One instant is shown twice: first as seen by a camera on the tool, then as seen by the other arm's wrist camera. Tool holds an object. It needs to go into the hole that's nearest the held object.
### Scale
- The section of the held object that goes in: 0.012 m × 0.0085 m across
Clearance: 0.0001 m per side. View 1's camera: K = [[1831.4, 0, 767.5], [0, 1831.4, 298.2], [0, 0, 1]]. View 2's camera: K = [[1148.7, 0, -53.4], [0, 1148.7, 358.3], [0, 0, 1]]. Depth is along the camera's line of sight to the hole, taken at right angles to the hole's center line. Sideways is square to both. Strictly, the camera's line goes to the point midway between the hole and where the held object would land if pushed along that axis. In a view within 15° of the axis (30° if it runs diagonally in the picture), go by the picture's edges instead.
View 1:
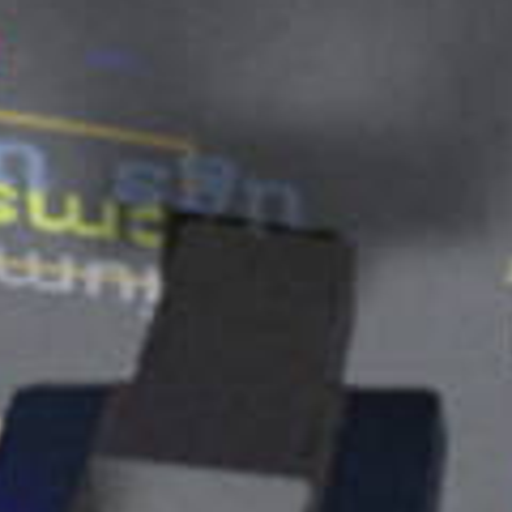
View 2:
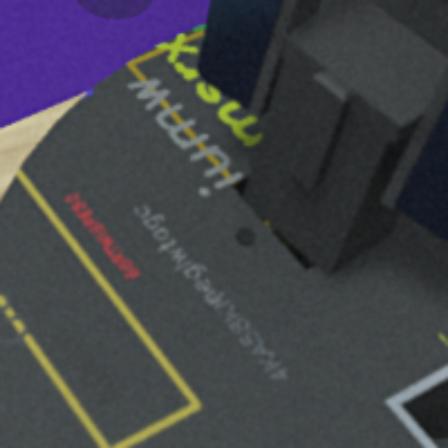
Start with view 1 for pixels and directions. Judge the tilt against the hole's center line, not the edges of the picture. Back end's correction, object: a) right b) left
a
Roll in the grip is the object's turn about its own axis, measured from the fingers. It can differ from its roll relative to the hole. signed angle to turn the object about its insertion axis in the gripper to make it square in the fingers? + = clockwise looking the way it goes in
-8°
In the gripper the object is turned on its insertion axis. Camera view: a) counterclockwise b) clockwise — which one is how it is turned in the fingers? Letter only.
b
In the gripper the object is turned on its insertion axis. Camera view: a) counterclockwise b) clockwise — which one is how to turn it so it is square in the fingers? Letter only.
a
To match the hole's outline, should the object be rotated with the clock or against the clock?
with
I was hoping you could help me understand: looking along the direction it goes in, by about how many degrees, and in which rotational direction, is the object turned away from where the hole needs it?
6° counterclockwise
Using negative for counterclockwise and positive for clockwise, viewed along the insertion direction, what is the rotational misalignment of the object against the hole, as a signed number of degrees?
-6°
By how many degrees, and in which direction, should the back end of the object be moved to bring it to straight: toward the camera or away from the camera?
2°, toward the camera
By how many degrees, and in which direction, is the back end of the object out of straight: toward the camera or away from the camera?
2°, away from the camera
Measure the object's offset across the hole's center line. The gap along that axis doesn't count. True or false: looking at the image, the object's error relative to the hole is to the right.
True
